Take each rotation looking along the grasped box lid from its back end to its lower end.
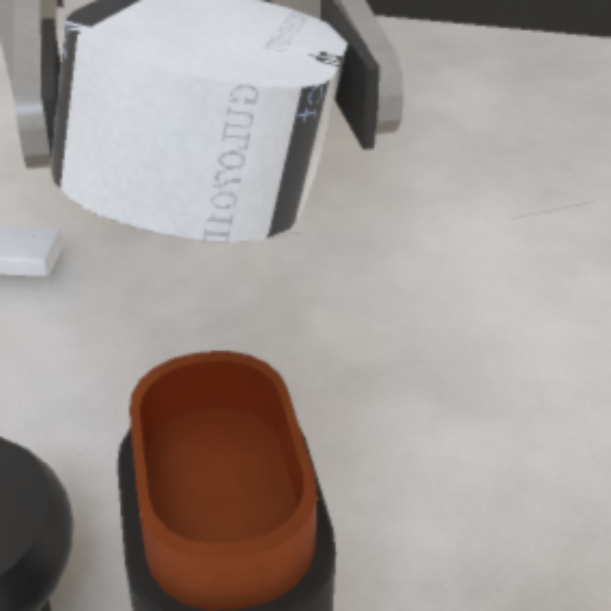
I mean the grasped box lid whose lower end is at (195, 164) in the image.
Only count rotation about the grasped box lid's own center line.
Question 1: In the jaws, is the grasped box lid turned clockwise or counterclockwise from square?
Clockwise
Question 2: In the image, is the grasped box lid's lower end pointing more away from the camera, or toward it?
Away
